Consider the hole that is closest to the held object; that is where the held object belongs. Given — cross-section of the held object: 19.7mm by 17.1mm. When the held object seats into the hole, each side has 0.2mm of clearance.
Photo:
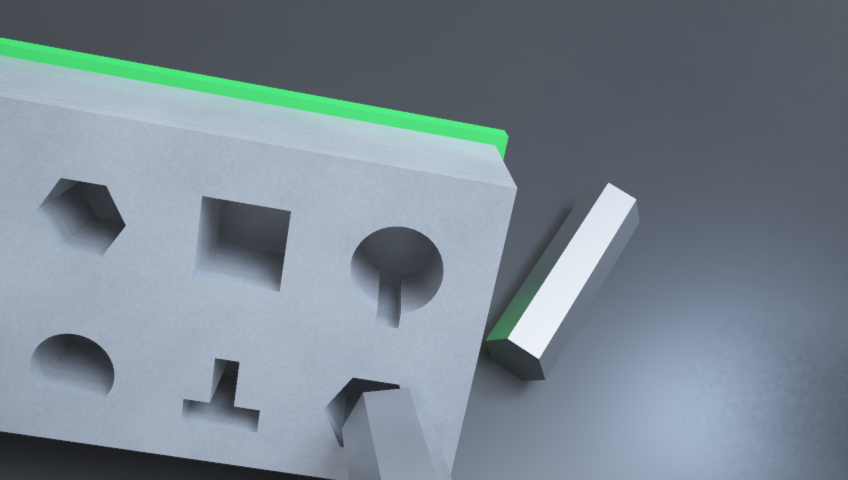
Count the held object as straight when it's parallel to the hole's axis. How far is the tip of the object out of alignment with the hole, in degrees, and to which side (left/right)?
9.0 degrees, left
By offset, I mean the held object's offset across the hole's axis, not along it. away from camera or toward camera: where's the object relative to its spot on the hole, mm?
away from camera, 1 mm
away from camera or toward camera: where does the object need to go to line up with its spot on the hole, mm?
toward camera, 1 mm
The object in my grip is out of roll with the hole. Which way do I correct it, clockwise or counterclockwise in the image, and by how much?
Clockwise, by 11.4°.
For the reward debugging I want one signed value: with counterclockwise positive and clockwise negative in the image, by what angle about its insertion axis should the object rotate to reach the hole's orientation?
-11.4°
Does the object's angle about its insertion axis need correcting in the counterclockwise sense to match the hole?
No.
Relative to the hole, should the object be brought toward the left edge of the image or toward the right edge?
It should be brought toward the left edge.
